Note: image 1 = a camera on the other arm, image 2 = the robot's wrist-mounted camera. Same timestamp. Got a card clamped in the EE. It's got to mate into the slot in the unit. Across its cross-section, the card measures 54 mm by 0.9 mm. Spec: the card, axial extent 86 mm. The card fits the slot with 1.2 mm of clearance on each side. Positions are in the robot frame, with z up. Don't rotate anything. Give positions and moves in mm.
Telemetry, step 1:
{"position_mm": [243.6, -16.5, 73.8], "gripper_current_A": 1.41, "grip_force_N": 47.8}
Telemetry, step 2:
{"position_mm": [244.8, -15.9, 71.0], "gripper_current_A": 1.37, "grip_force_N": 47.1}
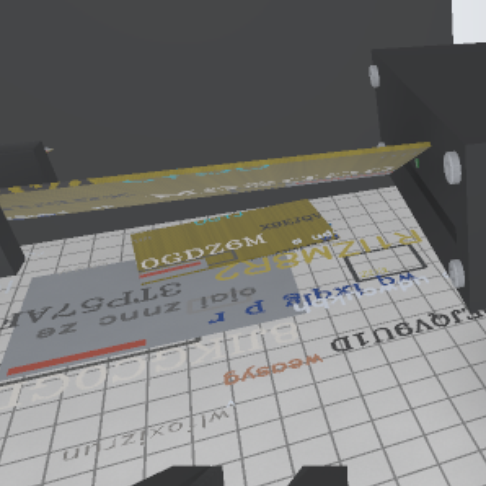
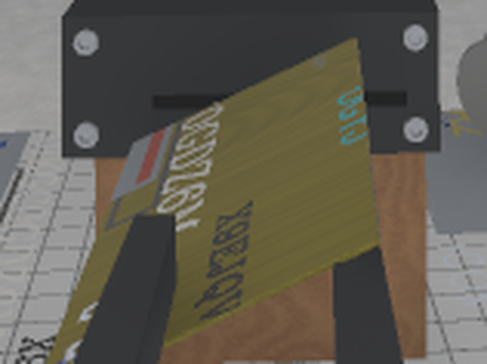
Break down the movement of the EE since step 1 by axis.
[1.2, 0.6, -2.8]

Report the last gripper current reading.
1.37 A

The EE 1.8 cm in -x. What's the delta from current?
[-18.0, 0.0, 0.0]
